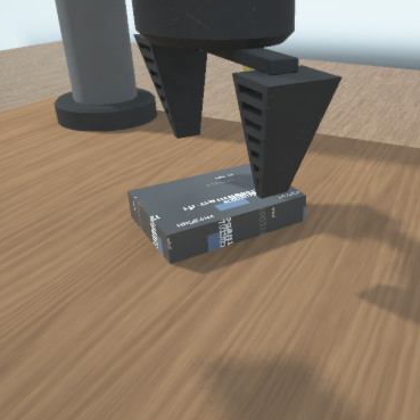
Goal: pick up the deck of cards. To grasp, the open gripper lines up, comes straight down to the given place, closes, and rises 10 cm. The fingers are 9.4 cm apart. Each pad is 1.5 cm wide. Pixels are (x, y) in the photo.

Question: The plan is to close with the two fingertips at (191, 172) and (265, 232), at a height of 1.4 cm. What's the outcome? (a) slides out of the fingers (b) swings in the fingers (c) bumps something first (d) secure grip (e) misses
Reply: d
